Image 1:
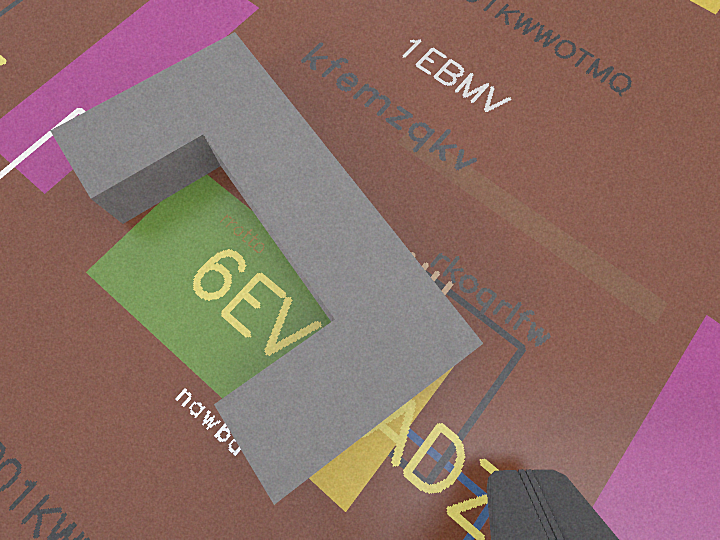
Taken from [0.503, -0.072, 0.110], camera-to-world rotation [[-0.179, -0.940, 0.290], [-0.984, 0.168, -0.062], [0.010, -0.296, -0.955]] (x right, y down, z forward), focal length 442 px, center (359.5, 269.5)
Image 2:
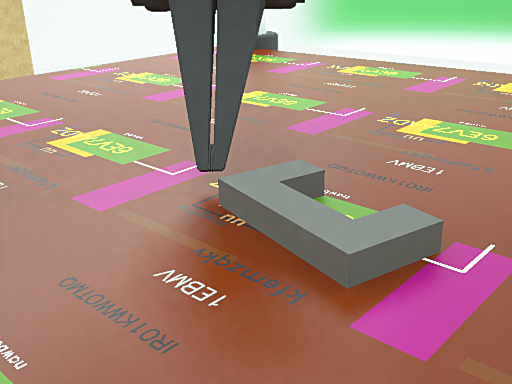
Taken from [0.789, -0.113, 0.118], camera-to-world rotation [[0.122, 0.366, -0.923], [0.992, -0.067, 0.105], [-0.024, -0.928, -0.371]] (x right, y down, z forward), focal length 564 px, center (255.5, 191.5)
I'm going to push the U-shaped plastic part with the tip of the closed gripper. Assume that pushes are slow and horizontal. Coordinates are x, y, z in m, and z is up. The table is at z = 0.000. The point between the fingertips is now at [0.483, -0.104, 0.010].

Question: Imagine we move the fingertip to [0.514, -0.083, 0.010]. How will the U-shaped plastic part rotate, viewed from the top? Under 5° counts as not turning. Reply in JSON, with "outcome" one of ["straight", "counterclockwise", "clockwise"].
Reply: {"outcome": "straight"}

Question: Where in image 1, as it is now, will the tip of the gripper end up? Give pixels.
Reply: [395, 345]

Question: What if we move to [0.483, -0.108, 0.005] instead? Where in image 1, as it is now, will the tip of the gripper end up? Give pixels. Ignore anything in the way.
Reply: [534, 468]
